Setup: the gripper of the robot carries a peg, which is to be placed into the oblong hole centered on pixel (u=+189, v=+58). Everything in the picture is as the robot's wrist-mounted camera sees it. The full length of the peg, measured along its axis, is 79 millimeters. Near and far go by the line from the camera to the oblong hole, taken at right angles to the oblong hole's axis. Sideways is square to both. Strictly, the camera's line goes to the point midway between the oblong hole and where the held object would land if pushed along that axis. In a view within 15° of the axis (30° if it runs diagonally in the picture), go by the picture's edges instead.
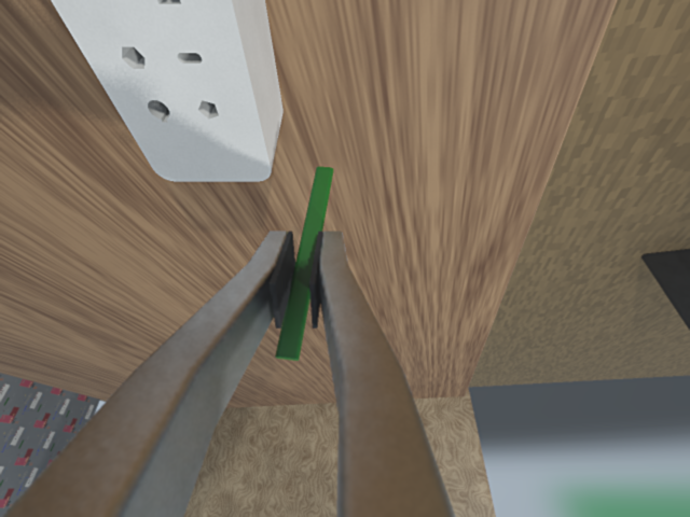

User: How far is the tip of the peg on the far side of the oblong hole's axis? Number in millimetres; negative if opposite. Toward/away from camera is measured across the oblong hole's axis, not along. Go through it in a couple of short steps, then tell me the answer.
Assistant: Tip at [325, 168], oblong hole at [189, 58]
Gap along the axis ≈ 3.9 mm
Pushed straight in, it lands at [325, 162]
Its miss has a component of 50.4 px farther from the camera
Scale that way ≈ 2.35 px/mm
Offset = 50.4 / 2.35 = 21.4 mm
Answer: 21.4
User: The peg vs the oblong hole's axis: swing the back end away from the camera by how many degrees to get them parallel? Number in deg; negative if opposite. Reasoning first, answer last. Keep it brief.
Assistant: If it were straight, the peg would be seen about 39° from end-on
It's seen about 48° from end-on
Its back end leans 48 - 39 = 9° farther from the camera, so its tip points closer to the camera
Answer: -9
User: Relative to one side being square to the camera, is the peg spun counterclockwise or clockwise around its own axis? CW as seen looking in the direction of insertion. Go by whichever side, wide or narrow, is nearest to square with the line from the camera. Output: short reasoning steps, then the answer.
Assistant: Across its tip, its midline runs from [316, 168] to [333, 169]
Square to the camera, that would run from [316, 166] to [333, 170]
So it's rolled about 12° counterclockwise
Answer: counterclockwise
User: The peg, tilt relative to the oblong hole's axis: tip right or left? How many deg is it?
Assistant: 4 deg right
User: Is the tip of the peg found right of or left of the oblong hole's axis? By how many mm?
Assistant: 55.0 mm right
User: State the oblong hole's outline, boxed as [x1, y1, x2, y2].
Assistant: [177, 52, 202, 63]
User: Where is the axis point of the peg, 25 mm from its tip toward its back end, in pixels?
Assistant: [315, 217]
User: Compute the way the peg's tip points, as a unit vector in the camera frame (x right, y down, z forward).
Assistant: [0.12, -0.88, 0.46]
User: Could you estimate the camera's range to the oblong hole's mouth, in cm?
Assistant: 13.3 cm
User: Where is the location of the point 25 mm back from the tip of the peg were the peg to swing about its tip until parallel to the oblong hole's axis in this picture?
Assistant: [322, 211]
